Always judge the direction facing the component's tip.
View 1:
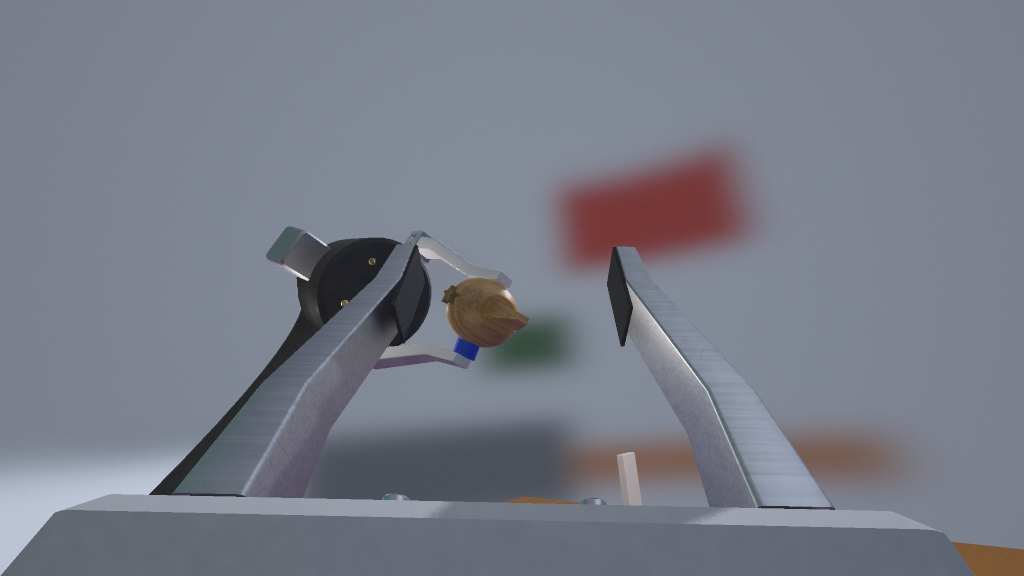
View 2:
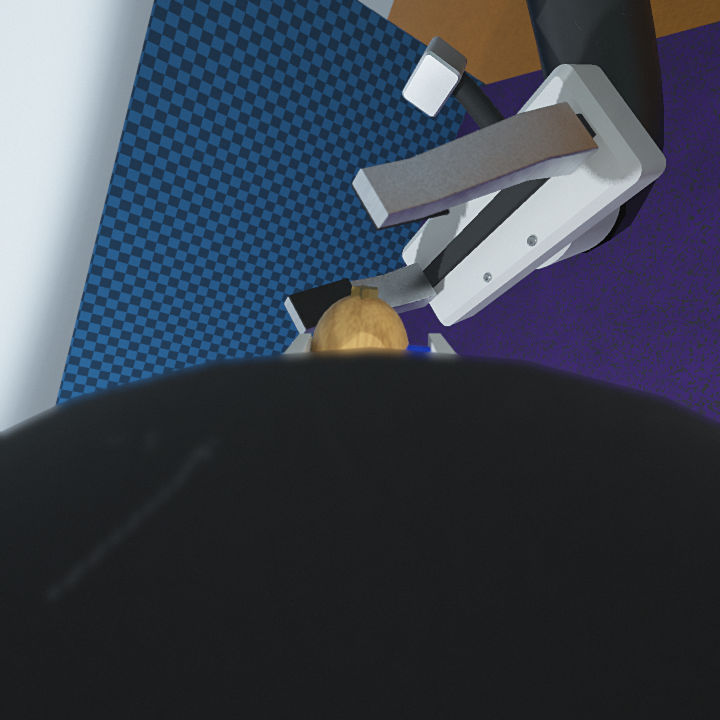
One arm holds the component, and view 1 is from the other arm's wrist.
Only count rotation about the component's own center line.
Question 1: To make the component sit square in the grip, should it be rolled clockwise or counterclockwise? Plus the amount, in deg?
6° clockwise
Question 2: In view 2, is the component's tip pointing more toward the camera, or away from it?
Away
